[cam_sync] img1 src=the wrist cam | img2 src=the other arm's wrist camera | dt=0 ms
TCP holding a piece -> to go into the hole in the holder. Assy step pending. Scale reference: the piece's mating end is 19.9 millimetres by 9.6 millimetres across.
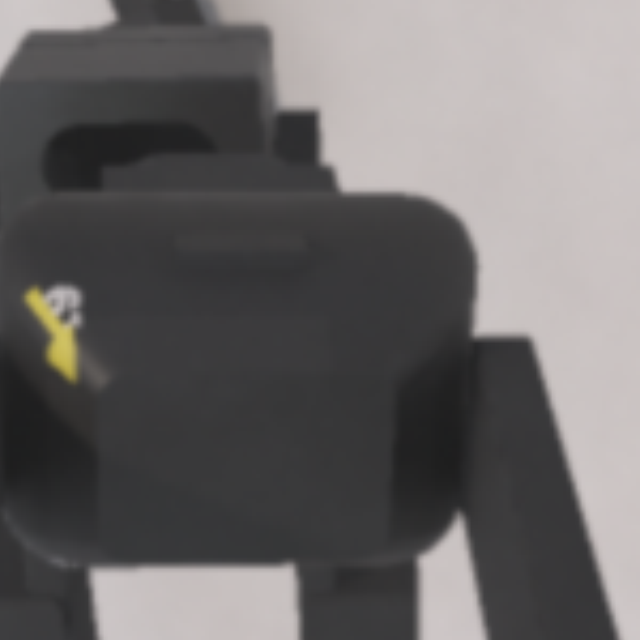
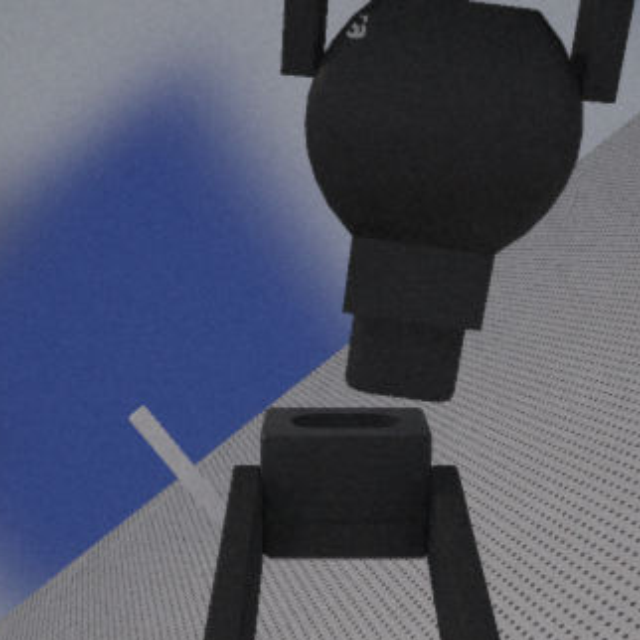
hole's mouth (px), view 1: (129, 165)
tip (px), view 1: (211, 193)
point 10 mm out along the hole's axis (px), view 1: (119, 194)
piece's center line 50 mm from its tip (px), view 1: (236, 397)
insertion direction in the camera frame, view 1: [0.06, -0.39, 0.92]
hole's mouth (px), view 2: (345, 420)
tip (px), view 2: (398, 390)
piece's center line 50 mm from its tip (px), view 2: (444, 95)
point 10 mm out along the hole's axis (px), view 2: (345, 367)
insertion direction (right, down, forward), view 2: [0.00, 0.95, 0.33]
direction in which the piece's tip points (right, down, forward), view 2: [-0.12, 0.92, 0.36]
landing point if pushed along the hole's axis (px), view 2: (397, 423)
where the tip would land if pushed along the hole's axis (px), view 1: (215, 175)
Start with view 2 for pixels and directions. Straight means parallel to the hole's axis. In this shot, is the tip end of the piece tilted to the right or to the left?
It's tilted to the left.
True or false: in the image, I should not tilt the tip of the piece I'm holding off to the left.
True
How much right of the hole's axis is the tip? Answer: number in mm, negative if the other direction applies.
9.6
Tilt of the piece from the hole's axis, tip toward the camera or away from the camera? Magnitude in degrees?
away, 2°
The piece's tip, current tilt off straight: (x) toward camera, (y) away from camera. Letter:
y
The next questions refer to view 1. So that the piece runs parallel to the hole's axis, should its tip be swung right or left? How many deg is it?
right, 7°
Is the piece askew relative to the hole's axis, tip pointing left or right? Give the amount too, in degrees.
left, 7°
